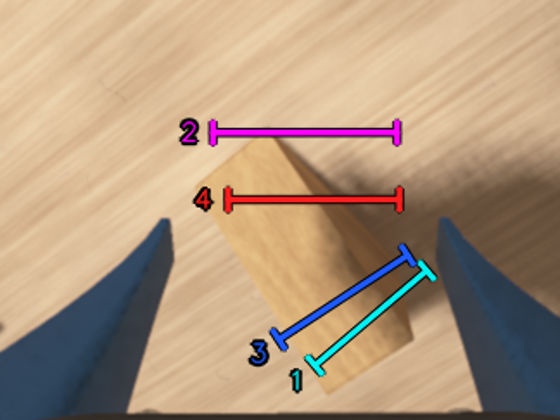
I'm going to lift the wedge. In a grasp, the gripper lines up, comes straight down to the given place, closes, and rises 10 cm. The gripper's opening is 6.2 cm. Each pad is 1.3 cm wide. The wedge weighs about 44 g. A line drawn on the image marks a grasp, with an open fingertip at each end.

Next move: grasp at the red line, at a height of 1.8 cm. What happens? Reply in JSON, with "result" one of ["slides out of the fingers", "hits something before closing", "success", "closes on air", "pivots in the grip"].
{"result": "slides out of the fingers"}
